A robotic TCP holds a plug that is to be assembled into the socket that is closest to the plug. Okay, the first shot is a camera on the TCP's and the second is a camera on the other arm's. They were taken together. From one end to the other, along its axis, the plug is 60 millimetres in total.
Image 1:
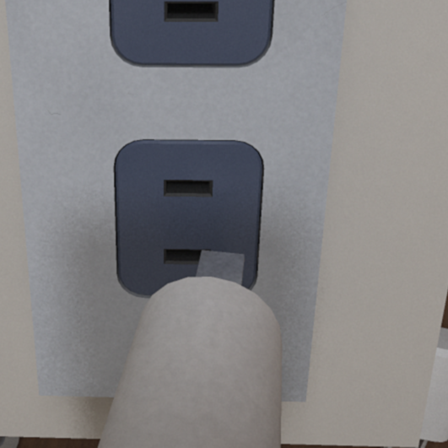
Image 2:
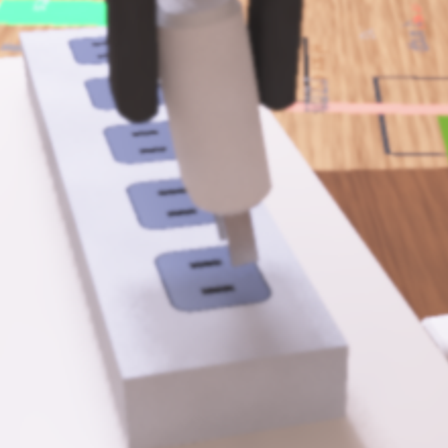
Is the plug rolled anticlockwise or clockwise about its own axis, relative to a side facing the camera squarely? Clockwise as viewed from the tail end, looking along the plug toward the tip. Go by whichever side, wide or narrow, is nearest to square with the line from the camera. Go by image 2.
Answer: Anticlockwise
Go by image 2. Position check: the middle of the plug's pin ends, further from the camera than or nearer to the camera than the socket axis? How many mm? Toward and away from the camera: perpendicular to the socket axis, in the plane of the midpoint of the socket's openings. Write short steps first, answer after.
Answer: Image 2: tip at (238, 250), socket at (211, 276)
Image 1: tip at (221, 290), socket at (187, 223)
Let g be the gap along the axis, d the offset away from image 2's camera, and s the offset to the right in image 2
s ≈ 6.4 mm
In image 2 it looks 5.8 mm out along the axis: 0.87 g + 0.49 d - 0.01 s = 5.8
In image 1 it looks 10.3 mm out along the axis: 0.5 g - 0.84 d + 0.22 s = 10.3
Solving: g = 9.5 mm, d = -4.9 mm
Answer: Nearer, 4.9 mm
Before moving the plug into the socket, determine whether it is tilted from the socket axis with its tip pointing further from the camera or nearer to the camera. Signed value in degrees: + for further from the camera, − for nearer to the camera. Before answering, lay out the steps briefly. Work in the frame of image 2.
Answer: If it were straight, the plug would be seen about 62° from end-on
It's seen about 60° from end-on
Its tail end leans 62 - 60 = 2° nearer to the camera, so its tip points further from the camera
Answer: +2
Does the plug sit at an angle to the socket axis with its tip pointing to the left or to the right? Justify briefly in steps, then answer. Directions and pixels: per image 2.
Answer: Tip at (238, 250)
50 mm back along its center line: (198, 39)
If it were straight, that would be at (235, 33)
The difference has a component of 36.7 px to the left
At about 4.94 px/mm, that's 36.7 / 4.94 = 7.4 mm
Its tail end leans asin(7.4 / 50) = 9° that way, so its tip points to the right
Answer: Right
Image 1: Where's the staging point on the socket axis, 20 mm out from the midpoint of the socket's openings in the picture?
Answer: (189, 298)
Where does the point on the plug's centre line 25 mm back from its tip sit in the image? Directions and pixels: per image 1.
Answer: (201, 416)
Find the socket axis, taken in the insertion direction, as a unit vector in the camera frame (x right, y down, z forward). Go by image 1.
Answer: [0.04, -0.36, 0.93]
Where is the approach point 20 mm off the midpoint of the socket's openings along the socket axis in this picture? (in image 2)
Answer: (209, 199)
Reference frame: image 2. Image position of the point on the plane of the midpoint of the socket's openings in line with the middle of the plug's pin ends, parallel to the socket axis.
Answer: (239, 286)
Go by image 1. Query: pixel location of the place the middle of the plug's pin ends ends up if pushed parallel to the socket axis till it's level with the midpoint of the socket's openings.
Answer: (218, 256)
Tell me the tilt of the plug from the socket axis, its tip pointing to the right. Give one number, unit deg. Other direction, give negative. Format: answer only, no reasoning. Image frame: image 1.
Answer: +9
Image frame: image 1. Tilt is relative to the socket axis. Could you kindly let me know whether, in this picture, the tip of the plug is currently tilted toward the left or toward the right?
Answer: The tip is tilted toward the right.
